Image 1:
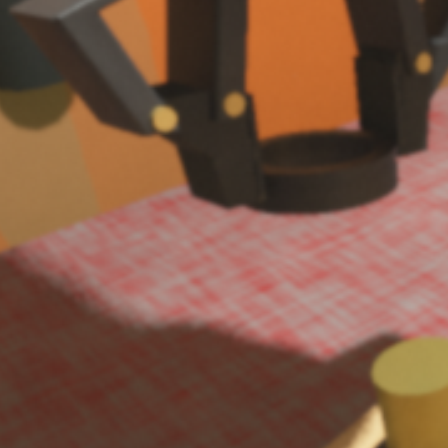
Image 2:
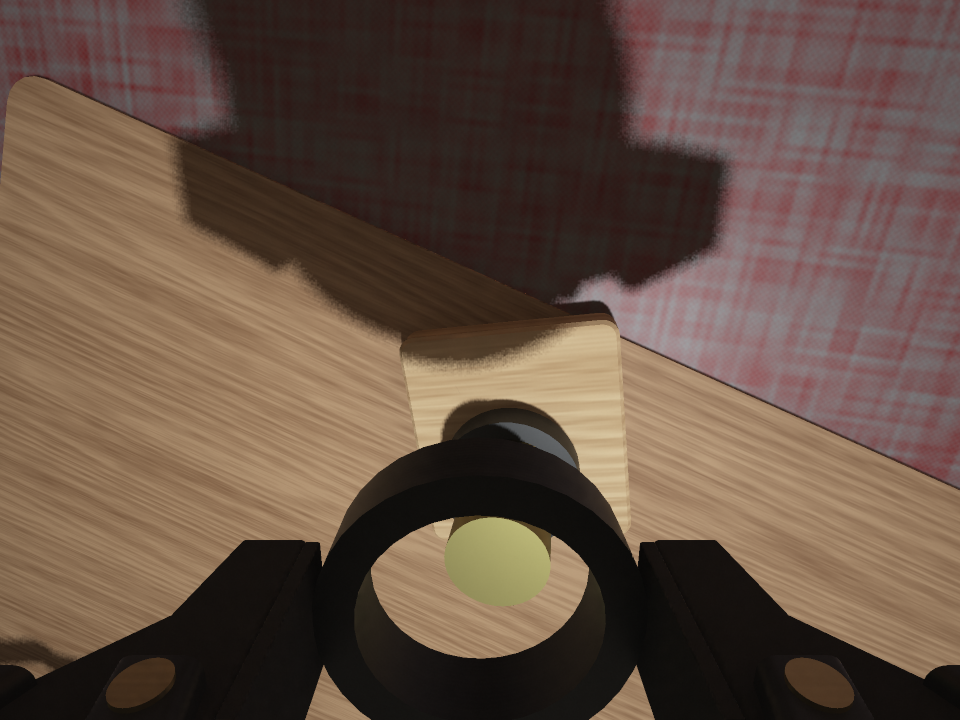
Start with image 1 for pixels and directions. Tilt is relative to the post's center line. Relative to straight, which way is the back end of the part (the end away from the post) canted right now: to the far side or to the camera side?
Far side
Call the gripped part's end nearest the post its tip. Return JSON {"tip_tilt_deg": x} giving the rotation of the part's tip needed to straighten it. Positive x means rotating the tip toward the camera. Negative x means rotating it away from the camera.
{"tip_tilt_deg": -7}
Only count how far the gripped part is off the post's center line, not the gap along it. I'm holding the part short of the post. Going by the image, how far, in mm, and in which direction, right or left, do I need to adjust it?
15.5 mm, right
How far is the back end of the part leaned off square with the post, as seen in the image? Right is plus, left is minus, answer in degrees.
5°
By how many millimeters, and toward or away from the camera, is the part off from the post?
25.6 mm away from the camera.
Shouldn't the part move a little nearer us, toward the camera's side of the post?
Yes
